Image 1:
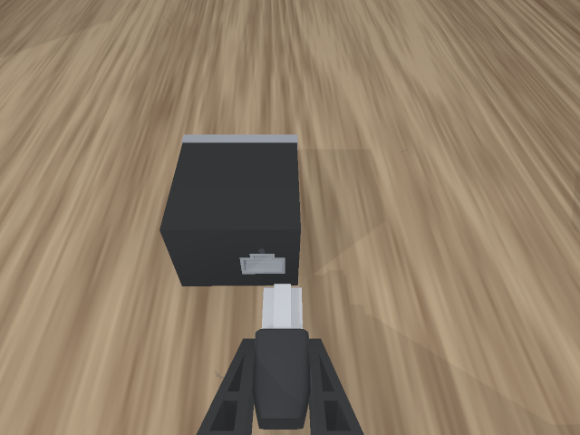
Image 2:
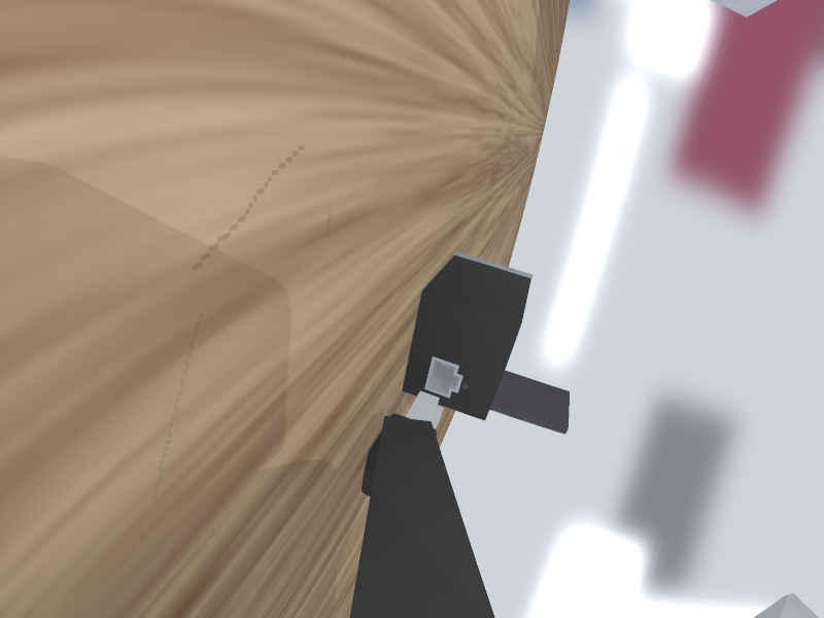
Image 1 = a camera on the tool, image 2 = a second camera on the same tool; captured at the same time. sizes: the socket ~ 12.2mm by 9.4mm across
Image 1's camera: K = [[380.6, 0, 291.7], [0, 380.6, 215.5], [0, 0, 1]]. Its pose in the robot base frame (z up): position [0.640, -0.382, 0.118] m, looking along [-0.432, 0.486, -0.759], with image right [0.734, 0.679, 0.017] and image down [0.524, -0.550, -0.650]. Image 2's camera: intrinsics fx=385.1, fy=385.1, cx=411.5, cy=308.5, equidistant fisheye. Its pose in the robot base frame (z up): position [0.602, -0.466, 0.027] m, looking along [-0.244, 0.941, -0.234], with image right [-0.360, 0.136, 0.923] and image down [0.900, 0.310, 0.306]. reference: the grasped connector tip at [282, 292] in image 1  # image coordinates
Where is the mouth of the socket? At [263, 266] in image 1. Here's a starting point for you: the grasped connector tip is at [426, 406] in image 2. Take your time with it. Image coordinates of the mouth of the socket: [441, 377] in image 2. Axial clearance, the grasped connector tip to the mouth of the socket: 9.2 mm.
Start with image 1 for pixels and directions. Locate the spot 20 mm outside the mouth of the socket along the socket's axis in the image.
[261, 323]
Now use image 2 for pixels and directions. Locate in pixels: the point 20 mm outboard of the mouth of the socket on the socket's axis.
[421, 414]
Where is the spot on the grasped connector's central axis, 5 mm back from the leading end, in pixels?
[421, 416]
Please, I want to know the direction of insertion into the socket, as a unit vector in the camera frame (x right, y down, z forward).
[0.35, -0.40, 0.85]
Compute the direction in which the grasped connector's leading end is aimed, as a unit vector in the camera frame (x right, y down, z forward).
[0.34, -0.39, 0.86]
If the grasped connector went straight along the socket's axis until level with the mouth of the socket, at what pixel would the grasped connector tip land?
[435, 390]
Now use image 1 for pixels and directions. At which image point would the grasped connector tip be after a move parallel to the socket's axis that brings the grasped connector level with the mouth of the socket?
[282, 267]
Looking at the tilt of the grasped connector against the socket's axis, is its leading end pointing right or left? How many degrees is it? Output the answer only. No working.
Right, 1°
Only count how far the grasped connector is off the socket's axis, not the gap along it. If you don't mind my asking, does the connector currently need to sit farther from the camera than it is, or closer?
closer
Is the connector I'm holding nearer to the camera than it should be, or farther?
It's farther than it should be.
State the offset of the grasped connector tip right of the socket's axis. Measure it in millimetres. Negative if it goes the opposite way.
6.4
